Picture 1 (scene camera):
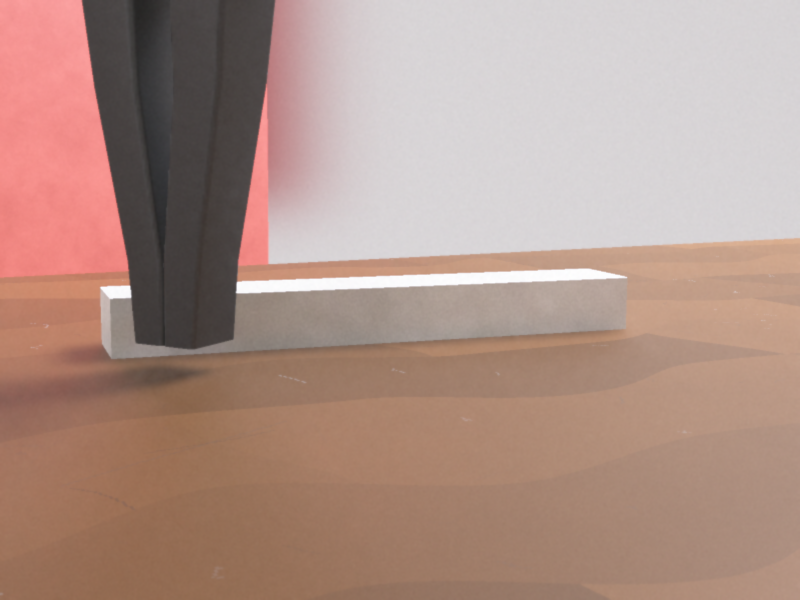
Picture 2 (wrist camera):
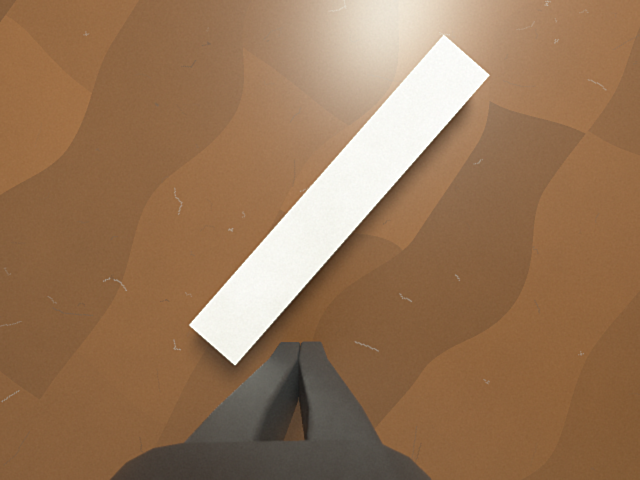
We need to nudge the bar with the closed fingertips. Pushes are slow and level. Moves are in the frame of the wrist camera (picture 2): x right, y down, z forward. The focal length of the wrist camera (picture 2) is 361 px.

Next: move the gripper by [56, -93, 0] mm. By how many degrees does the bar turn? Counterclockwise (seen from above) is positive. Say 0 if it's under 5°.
0
